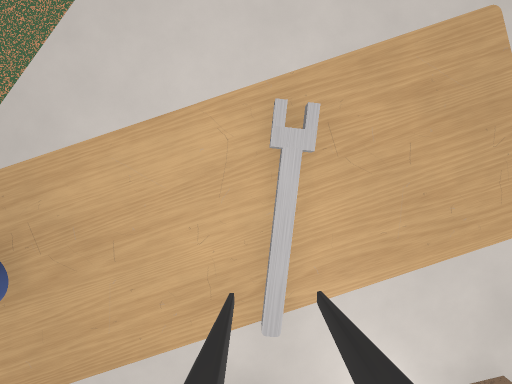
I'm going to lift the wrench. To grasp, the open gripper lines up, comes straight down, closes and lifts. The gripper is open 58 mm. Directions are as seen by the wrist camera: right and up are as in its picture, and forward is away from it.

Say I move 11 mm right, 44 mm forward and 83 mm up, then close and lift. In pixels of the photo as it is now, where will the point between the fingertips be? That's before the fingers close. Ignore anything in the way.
[283, 182]

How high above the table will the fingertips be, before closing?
6 mm

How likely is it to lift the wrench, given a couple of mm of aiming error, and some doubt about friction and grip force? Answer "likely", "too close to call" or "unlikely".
likely

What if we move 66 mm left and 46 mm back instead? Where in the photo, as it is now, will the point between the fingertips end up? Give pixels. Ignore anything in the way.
[148, 344]

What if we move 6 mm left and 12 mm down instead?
[267, 314]

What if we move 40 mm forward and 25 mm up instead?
[271, 247]

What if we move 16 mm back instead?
[277, 310]

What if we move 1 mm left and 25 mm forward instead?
[271, 282]

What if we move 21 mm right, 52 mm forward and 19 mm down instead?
[292, 290]

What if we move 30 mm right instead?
[318, 297]

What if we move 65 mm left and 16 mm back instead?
[174, 310]
